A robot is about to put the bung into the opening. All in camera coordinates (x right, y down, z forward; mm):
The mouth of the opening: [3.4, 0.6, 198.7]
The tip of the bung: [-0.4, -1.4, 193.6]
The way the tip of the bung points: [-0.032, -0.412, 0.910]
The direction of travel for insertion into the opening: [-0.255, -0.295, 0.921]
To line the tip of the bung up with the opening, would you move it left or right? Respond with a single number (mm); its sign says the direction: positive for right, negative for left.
4.8
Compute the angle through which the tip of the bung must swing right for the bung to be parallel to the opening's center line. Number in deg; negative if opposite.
-12.9
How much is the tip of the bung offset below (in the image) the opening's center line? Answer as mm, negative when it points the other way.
-3.4
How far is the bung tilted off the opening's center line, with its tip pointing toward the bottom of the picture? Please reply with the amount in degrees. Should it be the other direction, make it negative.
-6.6
